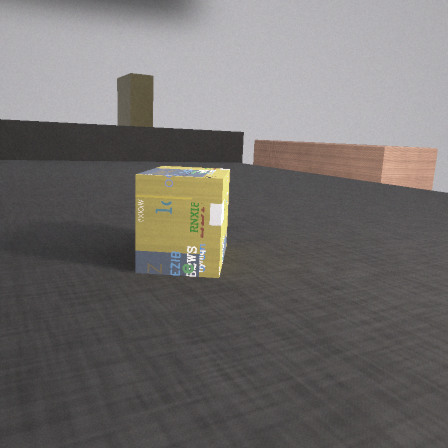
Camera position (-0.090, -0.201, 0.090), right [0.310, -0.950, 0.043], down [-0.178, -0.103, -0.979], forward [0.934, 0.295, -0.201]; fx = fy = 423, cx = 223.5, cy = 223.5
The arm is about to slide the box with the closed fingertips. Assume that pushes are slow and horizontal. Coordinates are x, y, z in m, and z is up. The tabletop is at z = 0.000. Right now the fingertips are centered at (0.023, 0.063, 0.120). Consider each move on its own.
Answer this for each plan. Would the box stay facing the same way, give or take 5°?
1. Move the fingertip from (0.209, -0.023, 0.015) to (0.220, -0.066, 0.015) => No
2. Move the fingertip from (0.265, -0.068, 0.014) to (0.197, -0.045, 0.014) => No
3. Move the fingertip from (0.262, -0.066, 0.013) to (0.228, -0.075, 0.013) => Yes
